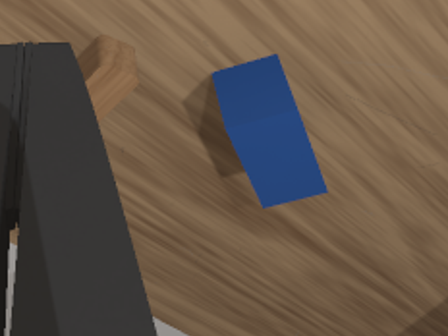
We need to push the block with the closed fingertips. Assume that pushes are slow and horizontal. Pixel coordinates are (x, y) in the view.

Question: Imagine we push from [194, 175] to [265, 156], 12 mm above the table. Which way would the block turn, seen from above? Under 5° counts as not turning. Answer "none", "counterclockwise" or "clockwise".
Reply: counterclockwise
